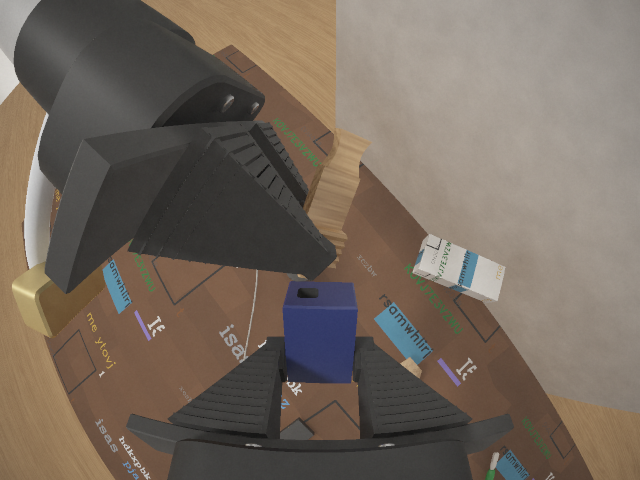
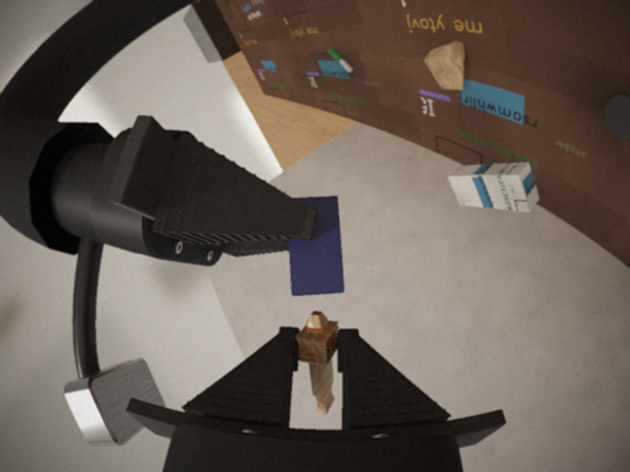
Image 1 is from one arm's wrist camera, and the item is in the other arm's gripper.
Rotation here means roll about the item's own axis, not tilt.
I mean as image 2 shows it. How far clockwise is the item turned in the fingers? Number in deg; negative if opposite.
20
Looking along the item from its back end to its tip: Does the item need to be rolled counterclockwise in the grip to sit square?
No
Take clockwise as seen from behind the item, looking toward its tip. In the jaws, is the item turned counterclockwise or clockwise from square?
Counterclockwise
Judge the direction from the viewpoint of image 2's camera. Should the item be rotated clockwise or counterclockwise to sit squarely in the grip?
Counterclockwise
